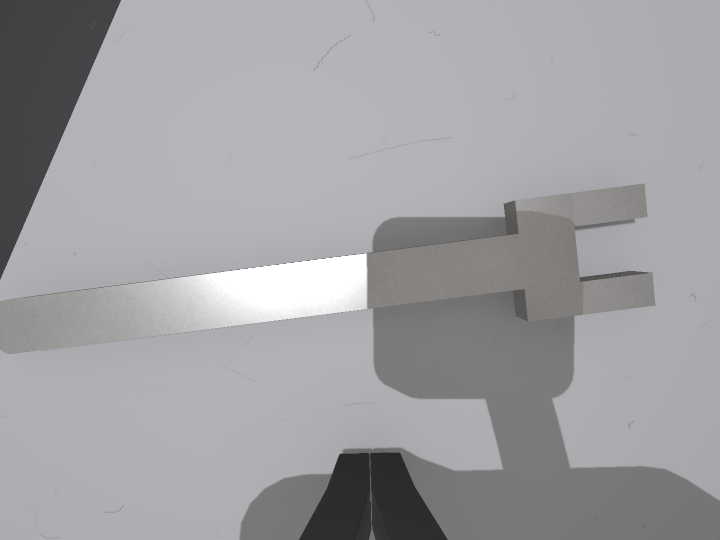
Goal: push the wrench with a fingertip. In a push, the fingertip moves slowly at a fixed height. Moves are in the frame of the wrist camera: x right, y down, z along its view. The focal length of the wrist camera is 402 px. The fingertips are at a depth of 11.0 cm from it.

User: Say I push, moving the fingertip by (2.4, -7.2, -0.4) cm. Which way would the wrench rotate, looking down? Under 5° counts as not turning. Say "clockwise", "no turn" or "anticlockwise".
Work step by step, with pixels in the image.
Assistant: The push goes from (370, 472) to (461, 206).
In the image, it goes mostly up.
The center of mass is at (348, 282).
The push's line passes right of the center of mass.
Pushing up, right of the center of mass, turns it counterclockwise.
Answer: anticlockwise
